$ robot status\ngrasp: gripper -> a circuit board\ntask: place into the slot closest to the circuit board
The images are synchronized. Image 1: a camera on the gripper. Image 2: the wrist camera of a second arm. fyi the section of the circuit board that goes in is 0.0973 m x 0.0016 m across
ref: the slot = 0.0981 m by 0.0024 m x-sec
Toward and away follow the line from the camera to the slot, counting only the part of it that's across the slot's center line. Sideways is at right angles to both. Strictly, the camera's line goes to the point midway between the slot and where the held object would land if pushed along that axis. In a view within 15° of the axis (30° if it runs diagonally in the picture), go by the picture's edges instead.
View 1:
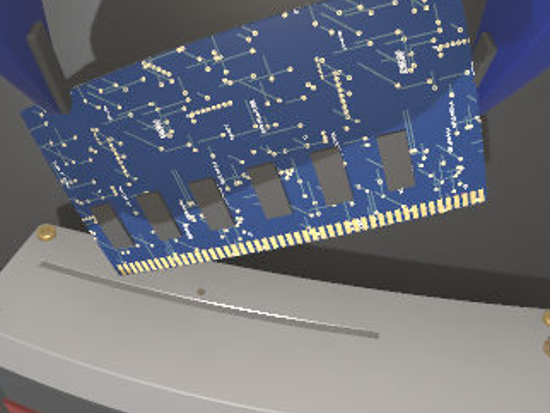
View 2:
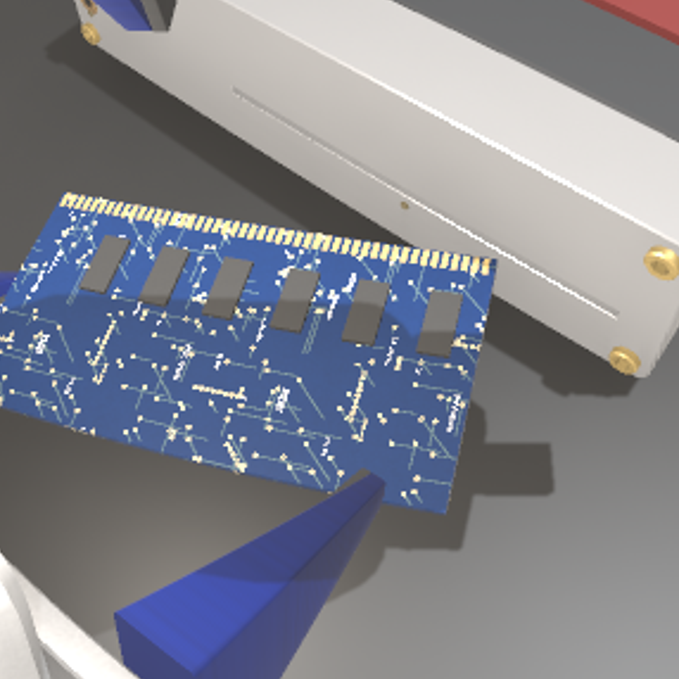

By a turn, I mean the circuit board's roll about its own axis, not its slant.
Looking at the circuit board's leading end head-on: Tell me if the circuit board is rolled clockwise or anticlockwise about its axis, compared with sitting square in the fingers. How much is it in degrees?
6° anticlockwise

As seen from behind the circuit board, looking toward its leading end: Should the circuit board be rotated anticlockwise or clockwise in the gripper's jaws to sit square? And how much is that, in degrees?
6° anticlockwise
